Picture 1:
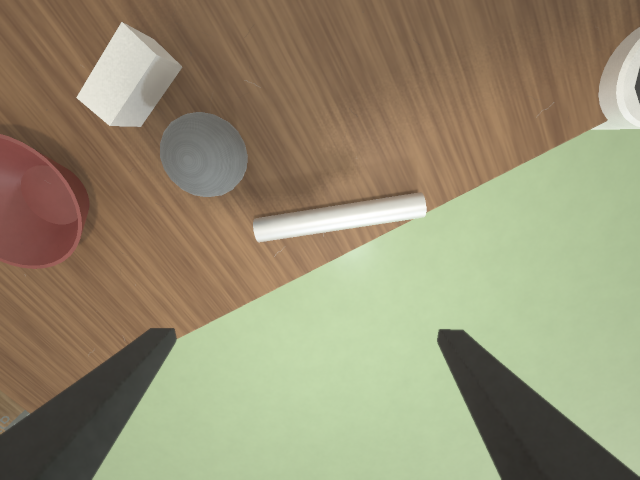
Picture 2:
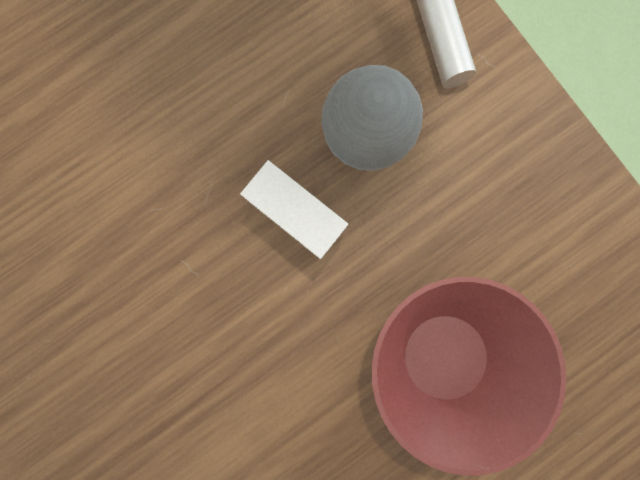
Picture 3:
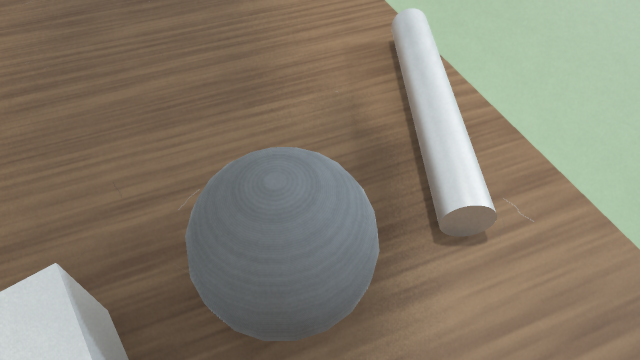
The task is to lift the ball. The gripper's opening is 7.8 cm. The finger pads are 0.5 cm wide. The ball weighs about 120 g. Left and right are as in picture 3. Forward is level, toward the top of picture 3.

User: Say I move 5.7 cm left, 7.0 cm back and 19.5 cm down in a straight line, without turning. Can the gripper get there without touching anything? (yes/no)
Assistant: no
